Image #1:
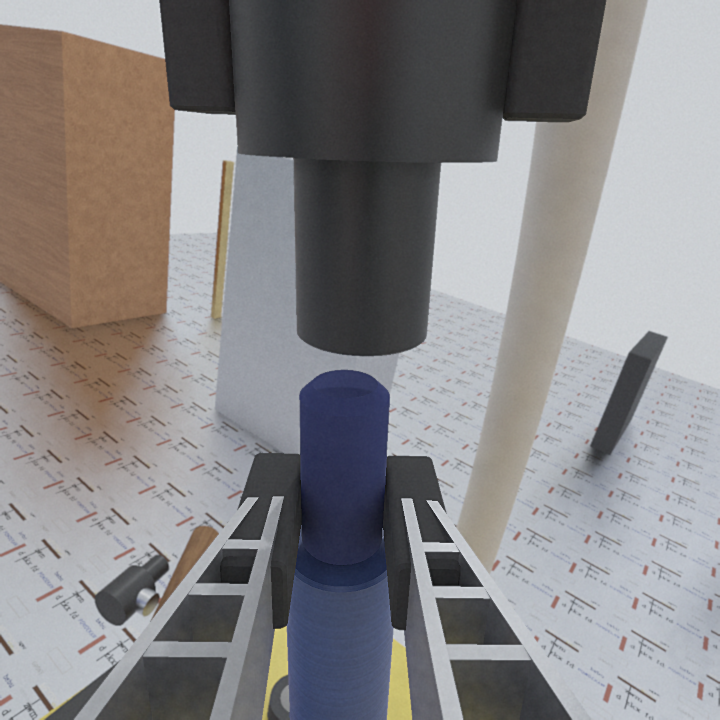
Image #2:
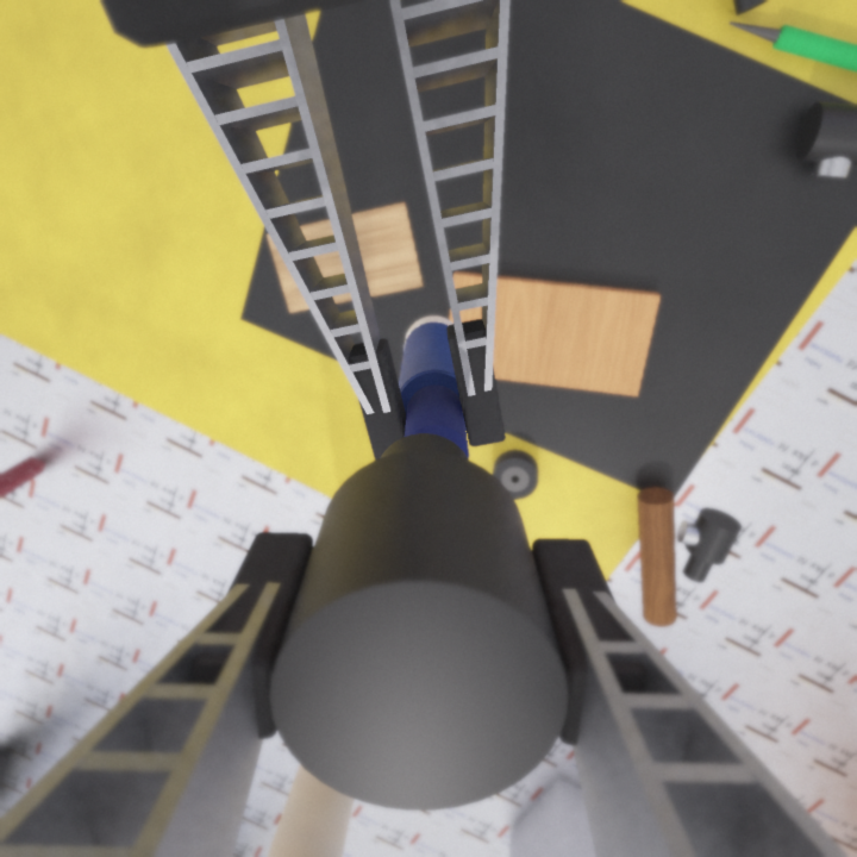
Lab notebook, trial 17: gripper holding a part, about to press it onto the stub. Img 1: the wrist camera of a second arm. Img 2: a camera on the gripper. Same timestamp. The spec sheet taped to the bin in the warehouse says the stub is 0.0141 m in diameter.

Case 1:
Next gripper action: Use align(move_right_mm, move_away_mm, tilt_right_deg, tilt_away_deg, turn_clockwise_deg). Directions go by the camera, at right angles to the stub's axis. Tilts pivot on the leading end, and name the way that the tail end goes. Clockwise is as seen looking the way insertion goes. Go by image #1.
align(-2.3, 0.5, 0, 0, 0)

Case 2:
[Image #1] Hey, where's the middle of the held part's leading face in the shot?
(361, 332)

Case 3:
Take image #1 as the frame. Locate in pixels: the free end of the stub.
(345, 382)

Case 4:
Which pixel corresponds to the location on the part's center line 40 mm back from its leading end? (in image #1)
(372, 10)

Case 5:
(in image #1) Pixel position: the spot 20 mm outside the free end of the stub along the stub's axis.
(347, 252)

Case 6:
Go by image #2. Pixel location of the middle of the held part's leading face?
(424, 477)

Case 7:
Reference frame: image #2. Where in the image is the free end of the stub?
(436, 460)

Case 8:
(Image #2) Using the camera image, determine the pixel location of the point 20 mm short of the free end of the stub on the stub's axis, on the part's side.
(436, 506)

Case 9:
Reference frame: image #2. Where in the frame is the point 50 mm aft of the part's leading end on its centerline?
(420, 660)

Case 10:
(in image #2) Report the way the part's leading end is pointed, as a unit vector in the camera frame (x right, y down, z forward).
[0.00, -0.37, 0.93]

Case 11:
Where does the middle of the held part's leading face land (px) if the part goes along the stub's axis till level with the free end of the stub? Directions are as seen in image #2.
(424, 459)

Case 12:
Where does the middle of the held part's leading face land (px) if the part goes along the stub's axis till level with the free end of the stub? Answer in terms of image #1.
(360, 384)

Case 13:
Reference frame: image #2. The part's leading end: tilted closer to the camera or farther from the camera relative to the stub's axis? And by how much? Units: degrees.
0.0°
